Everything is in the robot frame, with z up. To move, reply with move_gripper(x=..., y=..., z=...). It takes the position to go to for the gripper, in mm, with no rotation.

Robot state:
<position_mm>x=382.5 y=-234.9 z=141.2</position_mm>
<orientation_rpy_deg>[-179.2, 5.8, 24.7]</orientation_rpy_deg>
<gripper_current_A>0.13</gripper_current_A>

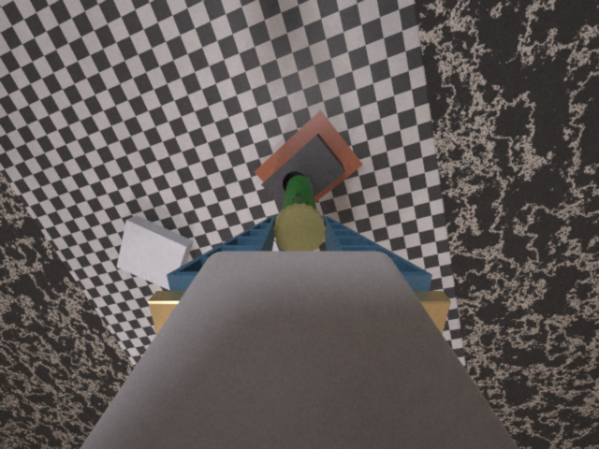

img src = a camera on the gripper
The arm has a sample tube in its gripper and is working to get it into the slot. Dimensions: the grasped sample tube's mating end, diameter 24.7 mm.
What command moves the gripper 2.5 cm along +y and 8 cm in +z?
move_gripper(x=382.5, y=-209.9, z=221.2)
